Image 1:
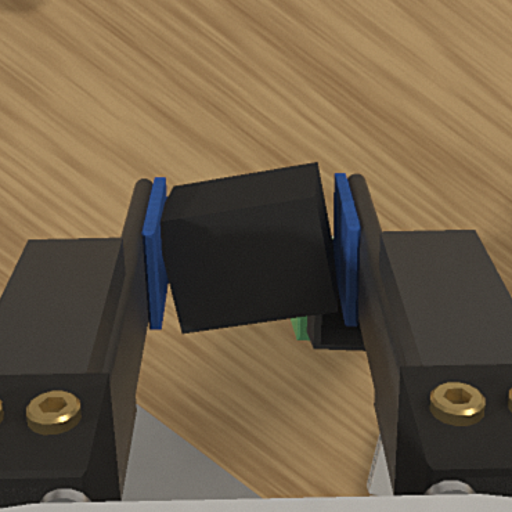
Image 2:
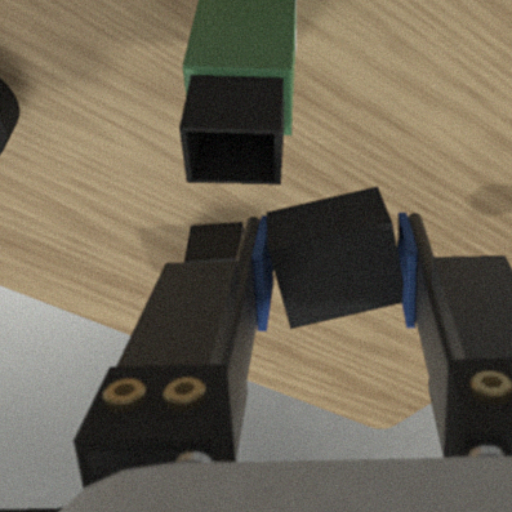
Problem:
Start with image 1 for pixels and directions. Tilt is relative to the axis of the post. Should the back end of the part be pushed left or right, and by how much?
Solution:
Right, 5°
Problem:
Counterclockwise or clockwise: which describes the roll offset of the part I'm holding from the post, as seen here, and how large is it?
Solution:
Counterclockwise, 13°.
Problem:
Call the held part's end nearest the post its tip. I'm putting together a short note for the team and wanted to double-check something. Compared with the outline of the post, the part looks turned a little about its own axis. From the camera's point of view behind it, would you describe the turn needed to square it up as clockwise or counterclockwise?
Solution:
Clockwise
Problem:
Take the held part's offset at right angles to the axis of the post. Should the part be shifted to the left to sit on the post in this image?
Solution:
No
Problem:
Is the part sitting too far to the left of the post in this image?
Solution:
Yes
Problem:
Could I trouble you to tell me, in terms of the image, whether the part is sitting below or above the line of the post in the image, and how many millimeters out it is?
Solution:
Above, 17.2 mm
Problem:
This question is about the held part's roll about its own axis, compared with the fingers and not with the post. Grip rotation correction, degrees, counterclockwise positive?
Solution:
-10°
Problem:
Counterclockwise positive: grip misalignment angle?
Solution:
+10°
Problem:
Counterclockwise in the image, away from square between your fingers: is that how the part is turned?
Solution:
Yes
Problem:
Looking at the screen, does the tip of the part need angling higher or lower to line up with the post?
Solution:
Lower
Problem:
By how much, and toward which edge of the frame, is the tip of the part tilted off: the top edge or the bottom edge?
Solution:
18° toward the top edge
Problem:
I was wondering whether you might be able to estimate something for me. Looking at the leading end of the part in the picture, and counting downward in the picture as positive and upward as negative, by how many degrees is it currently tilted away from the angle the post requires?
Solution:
-18°
